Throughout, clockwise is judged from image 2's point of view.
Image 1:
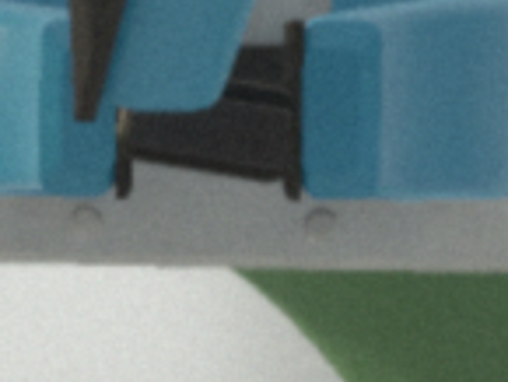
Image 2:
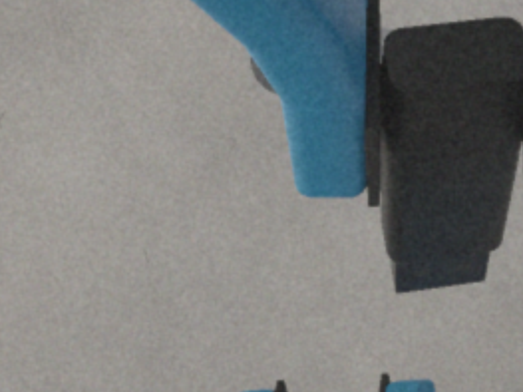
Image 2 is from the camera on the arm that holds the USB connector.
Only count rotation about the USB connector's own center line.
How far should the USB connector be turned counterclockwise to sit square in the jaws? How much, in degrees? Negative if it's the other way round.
-9
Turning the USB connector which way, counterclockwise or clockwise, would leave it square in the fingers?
Clockwise
